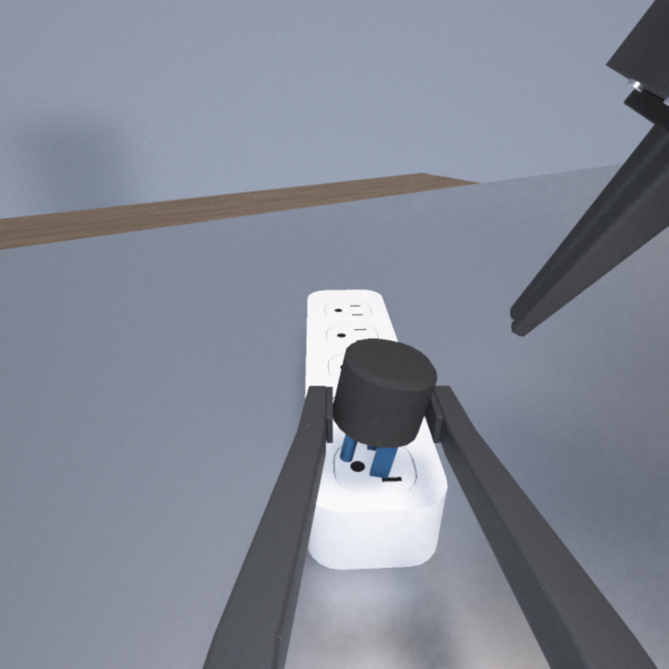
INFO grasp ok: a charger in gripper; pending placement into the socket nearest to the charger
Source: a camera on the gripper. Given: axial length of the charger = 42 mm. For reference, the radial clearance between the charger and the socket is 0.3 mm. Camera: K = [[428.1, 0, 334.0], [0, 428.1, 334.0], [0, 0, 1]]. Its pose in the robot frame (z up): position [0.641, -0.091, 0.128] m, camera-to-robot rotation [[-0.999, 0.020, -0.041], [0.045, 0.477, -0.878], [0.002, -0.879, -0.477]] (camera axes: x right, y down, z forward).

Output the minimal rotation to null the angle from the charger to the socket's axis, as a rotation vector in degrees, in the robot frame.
[-1, 11, 0]
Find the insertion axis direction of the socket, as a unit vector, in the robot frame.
[0.00, 0.00, -1.00]
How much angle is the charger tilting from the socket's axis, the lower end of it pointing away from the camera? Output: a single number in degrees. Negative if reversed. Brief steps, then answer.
Lower end at (362, 460)
30 mm back along its center line: (382, 391)
If it were straight, that would be at (365, 390)
The difference has a component of 2.2 px away from the camera
At about 1.86 px/mm, that's 2.2 / 1.86 = 1.2 mm
Its back end leans asin(1.2 / 30) = 2° that way, so its lower end points toward the camera
Answer: -2
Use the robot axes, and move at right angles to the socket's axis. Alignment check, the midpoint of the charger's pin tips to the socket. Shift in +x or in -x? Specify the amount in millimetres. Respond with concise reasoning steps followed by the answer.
Move right ≈ 4.3 mm, along [-0.99, 0.15, 0.00]
Move away from the camera ≈ -0.2 mm, along [-0.15, -0.99, 0.00]
x: 4.3 × -0.99 + -0.2 × -0.15 = -4.2 mm
Answer: -x, 4.2 mm
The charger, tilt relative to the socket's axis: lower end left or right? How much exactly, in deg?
Left, 10°
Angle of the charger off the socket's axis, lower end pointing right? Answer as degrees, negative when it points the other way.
-10
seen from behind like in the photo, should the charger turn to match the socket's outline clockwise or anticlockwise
anticlockwise
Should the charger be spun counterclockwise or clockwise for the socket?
Counterclockwise
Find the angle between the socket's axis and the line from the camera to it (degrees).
45°
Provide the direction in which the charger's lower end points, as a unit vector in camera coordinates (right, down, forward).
[-0.19, 0.87, 0.45]
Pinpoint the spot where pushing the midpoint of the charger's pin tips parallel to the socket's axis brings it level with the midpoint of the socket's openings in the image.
(362, 464)
